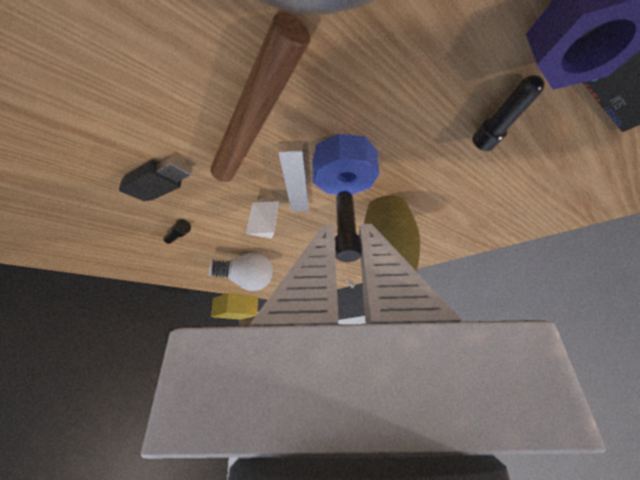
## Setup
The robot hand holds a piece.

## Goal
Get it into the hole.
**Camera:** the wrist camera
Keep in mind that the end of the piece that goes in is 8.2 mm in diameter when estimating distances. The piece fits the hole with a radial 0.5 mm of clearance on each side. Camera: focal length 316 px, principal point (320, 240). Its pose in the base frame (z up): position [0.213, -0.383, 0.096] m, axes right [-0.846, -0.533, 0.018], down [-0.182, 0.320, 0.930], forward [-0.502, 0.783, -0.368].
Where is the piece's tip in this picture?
(344, 192)

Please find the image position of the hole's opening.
(346, 178)

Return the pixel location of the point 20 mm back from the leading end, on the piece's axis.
(346, 228)

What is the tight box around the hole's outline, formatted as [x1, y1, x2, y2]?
[336, 172, 356, 183]

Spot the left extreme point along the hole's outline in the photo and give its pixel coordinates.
(336, 179)

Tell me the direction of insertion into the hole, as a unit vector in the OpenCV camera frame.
[-0.02, -0.93, 0.37]

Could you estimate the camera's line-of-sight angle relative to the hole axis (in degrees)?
58

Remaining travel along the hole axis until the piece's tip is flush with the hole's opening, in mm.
9 mm

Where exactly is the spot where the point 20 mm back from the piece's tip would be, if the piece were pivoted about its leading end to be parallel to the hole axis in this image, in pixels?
(346, 232)

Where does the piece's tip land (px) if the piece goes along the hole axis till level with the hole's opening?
(343, 176)

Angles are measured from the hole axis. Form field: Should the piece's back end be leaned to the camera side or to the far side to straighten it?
The back end should be leaned 11° to the far side.

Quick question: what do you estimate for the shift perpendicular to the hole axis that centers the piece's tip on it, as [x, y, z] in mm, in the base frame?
[-2.1, 0.3, 0.0]

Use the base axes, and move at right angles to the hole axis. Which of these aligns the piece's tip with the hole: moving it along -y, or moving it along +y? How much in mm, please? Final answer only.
0 mm

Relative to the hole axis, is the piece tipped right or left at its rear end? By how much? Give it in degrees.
1° right

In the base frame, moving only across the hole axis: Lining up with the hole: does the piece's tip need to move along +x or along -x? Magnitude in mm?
2 mm -x

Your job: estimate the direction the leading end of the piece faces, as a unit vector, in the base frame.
[-0.10, 0.15, -0.98]

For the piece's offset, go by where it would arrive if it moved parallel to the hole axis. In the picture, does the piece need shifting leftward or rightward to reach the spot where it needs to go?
It needs shifting rightward.

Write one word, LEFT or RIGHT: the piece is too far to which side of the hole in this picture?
LEFT

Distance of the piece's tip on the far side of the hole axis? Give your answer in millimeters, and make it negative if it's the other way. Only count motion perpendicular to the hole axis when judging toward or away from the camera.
-1

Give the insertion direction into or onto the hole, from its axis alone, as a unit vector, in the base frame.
[0.00, 0.00, -1.00]
